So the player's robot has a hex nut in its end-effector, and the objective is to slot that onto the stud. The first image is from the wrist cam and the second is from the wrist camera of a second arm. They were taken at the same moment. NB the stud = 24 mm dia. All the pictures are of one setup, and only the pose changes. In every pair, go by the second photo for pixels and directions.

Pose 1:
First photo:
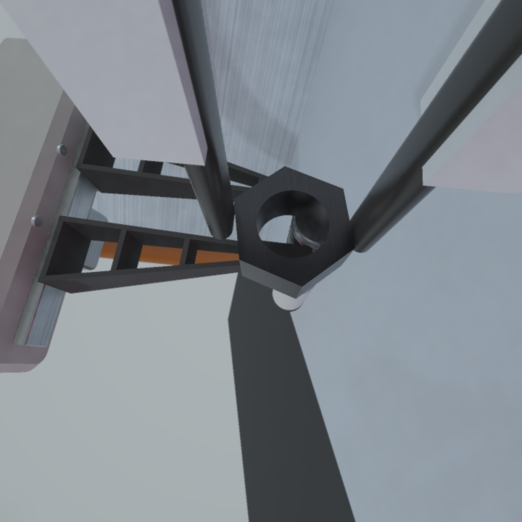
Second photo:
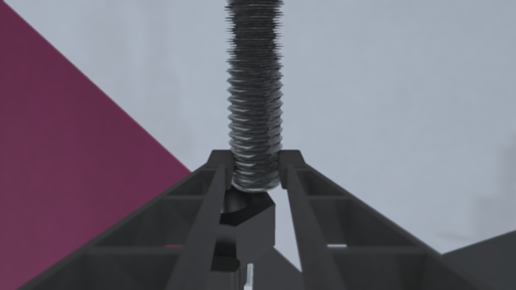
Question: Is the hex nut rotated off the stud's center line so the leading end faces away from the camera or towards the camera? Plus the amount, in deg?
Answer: 0°
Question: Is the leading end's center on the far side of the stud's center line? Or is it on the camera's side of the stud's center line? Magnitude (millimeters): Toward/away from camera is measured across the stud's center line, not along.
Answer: 11.6 mm to the camera's side
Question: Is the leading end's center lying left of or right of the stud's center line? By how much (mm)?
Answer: 14.3 mm left

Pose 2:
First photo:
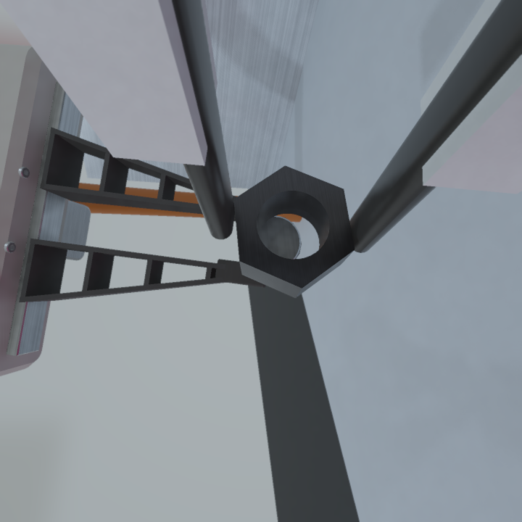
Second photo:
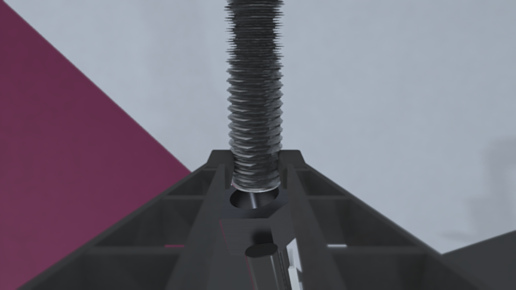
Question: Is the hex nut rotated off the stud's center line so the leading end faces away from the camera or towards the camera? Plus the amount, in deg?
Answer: 1° towards
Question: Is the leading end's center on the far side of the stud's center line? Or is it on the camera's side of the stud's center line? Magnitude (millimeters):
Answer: 5.7 mm to the far side
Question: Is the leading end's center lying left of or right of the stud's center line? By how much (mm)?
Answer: 0.9 mm left

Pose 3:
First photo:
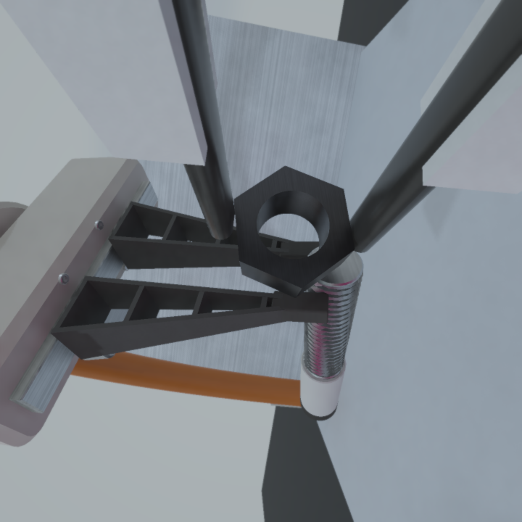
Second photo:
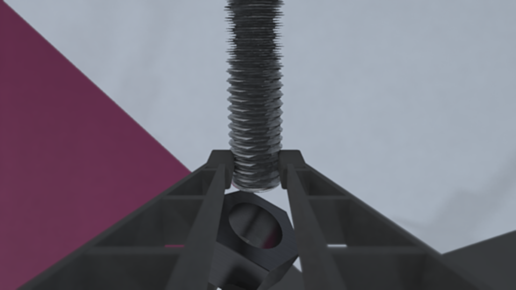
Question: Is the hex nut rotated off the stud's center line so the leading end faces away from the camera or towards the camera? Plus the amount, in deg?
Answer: 10° towards
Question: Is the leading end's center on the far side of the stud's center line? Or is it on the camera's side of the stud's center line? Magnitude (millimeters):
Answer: 18.8 mm to the camera's side
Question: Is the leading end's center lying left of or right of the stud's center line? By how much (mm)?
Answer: 0.2 mm left

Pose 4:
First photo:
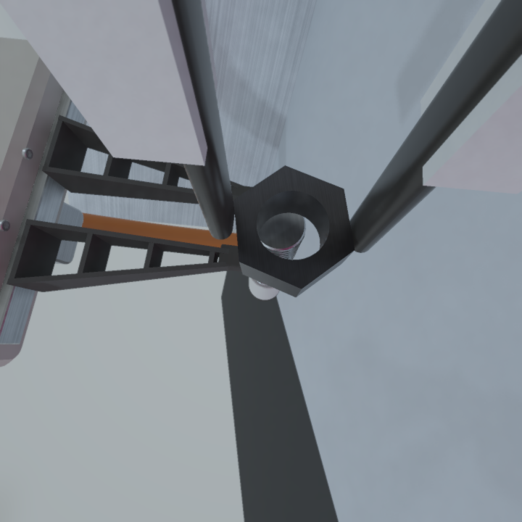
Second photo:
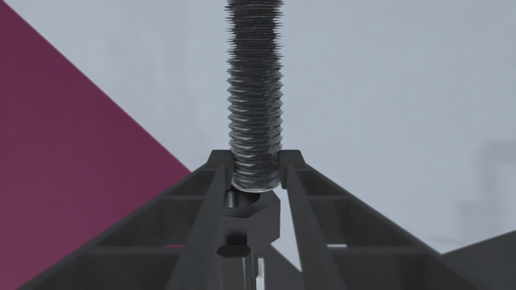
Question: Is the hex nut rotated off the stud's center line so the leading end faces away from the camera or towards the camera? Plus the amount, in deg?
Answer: 2° away
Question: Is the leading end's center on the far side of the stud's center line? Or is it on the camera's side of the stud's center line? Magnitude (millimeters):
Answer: 4.7 mm to the far side
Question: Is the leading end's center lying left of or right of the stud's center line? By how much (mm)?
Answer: 10.0 mm left

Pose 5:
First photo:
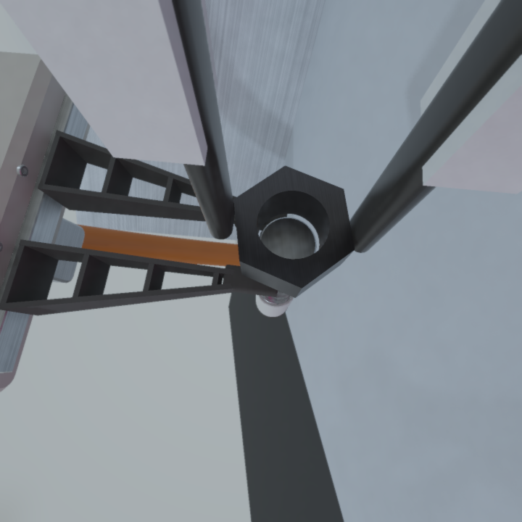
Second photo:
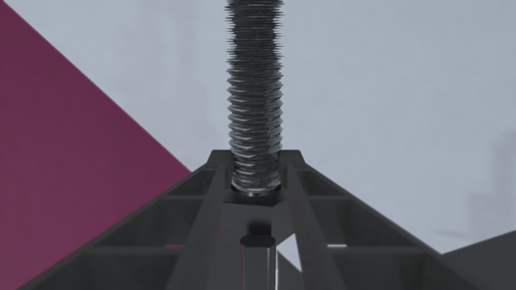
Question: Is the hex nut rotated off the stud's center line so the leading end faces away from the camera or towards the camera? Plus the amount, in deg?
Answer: 0°
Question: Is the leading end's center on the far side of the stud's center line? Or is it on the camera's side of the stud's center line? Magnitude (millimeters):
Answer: 0.1 mm to the camera's side
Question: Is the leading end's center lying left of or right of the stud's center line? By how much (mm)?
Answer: 0.0 mm
